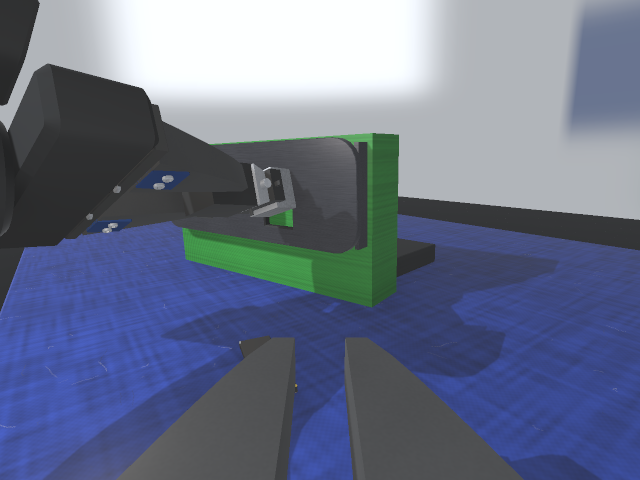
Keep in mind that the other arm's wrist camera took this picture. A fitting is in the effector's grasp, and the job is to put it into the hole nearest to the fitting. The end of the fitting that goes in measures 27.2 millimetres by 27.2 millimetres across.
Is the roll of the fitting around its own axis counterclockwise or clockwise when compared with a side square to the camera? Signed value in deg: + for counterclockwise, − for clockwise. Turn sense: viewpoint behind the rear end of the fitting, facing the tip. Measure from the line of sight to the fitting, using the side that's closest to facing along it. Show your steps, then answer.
Across its tip, its midline runs from (276, 176) to (283, 211)
Square to the camera, that would run from (280, 175) to (279, 212)
So it's rolled about 18° counterclockwise
Answer: 18

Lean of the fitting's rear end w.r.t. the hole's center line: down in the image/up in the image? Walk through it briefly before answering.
Tip at (280, 193)
30 mm back along its center line: (246, 191)
If it were straight, that would be at (247, 198)
The difference has a component of 6.5 px up in the image
At about 1.56 px/mm, that's 6.5 / 1.56 = 4.2 mm
Its rear end leans asin(4.2 / 30) = 8° that way, so its tip points down in the image
Answer: up

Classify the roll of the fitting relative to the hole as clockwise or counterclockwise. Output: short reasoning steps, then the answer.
Across its tip, its midline runs from (276, 176) to (283, 211)
Matched to the hole, that would run from (280, 175) to (279, 212)
So it's rolled about 18° counterclockwise
Answer: counterclockwise

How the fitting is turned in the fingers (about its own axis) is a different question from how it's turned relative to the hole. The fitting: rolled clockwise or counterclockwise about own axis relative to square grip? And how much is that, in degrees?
clockwise, 7°

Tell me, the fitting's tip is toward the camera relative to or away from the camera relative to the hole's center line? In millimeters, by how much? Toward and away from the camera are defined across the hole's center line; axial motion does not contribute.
toward, 7.9 mm

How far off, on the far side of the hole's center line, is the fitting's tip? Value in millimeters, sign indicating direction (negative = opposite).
-7.9
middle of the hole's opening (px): (277, 207)
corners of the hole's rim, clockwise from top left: (262, 188), (290, 189), (292, 228), (264, 225)
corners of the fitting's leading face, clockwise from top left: (264, 181), (289, 170), (296, 207), (270, 215)
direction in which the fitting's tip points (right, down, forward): [0.63, -0.05, 0.78]
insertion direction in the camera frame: [0.62, -0.19, 0.76]
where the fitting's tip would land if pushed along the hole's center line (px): (282, 193)
